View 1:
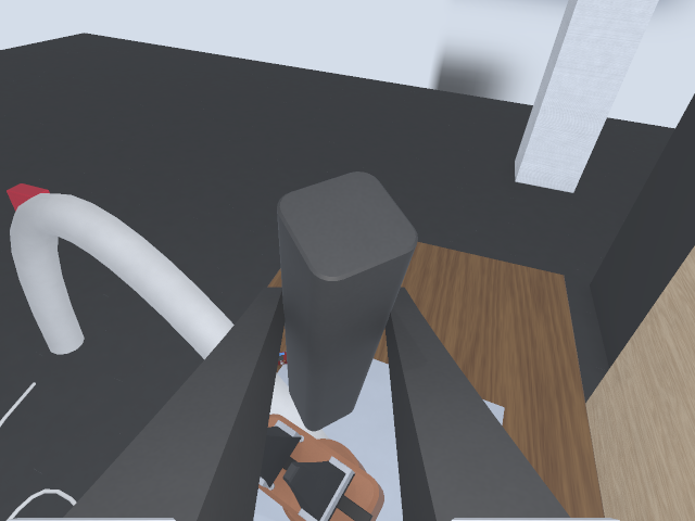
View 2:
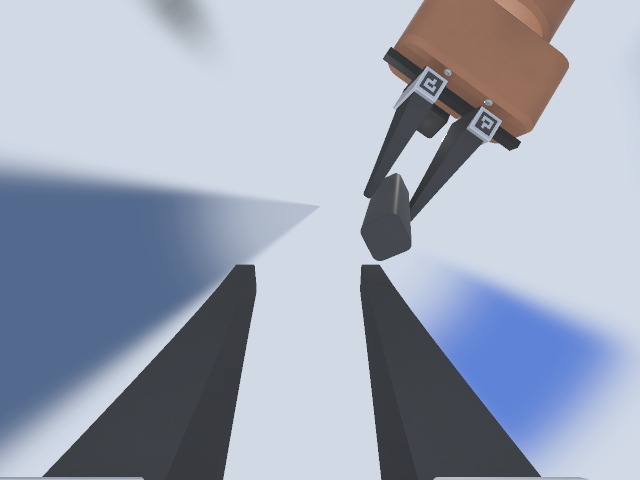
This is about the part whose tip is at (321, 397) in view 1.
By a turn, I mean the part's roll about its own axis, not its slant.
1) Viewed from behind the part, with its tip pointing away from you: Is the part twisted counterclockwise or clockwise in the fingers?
counterclockwise
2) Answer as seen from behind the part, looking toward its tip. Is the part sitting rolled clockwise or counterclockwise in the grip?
counterclockwise
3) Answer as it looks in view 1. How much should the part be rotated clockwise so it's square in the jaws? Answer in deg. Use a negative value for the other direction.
28
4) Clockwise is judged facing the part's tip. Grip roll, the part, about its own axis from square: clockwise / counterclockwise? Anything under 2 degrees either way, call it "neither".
clockwise
